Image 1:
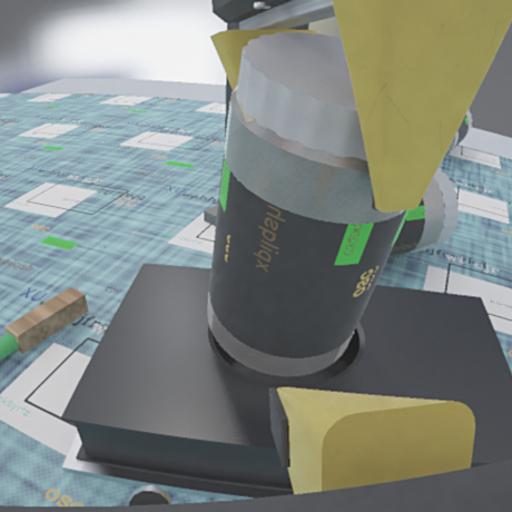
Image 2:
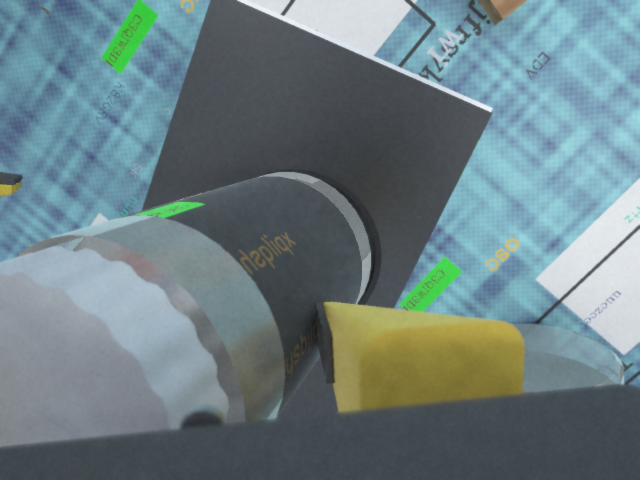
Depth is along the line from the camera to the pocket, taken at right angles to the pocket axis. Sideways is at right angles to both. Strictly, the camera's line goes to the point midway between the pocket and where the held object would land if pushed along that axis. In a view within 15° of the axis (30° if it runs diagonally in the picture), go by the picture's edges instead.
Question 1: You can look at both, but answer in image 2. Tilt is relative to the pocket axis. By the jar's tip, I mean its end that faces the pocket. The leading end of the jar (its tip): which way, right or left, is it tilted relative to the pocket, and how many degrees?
Right, 11°
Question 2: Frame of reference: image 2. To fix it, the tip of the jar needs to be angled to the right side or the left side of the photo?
It needs to be angled to the left side.
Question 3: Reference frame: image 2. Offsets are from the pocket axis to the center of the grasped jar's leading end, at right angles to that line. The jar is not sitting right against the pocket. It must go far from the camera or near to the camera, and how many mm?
Far from the camera, by 3.2 mm.
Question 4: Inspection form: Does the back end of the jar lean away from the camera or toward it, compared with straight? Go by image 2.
The back end leans 9° away from the camera.
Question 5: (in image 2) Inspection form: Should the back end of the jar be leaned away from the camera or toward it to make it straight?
The back end should be leaned 9° toward the camera.
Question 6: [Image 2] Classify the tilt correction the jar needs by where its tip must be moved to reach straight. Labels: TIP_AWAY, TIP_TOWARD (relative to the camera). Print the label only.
TIP_AWAY
